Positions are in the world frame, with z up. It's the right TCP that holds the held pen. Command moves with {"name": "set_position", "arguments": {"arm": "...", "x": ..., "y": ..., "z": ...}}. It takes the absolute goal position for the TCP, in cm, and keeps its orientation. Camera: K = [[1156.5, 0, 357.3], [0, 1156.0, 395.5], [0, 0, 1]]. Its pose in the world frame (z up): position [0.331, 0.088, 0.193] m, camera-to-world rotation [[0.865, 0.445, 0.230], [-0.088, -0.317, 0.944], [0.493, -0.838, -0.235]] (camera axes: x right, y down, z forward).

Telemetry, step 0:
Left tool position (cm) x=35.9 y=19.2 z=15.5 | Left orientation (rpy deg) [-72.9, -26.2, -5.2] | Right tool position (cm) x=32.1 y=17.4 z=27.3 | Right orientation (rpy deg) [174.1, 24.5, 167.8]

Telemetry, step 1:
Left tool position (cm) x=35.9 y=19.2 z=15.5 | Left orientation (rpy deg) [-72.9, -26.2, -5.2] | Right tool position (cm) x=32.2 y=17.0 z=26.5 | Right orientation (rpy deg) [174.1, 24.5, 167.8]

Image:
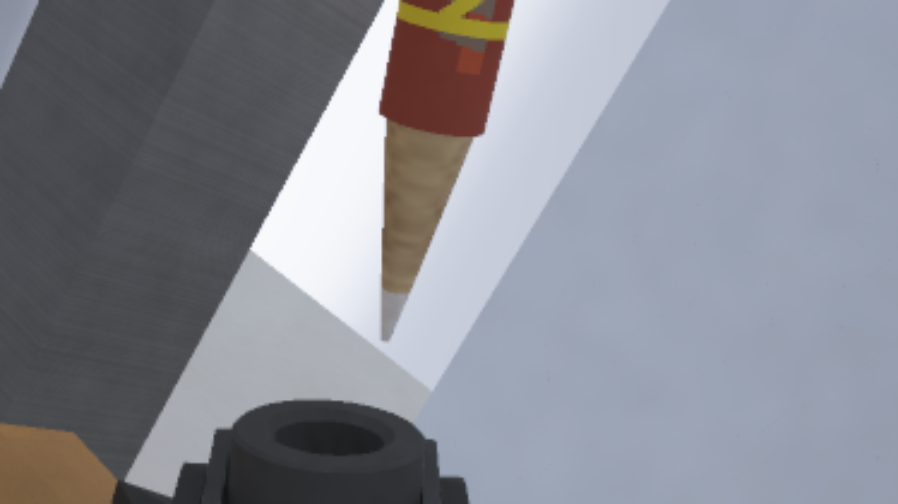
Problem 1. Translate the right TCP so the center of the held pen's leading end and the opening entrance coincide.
{"name": "set_position", "arguments": {"arm": "right", "x": 32.2, "y": 17.2, "z": 25.5}}

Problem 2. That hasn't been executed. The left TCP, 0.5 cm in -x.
{"name": "set_position", "arguments": {"arm": "left", "x": 35.4, "y": 19.2, "z": 15.5}}
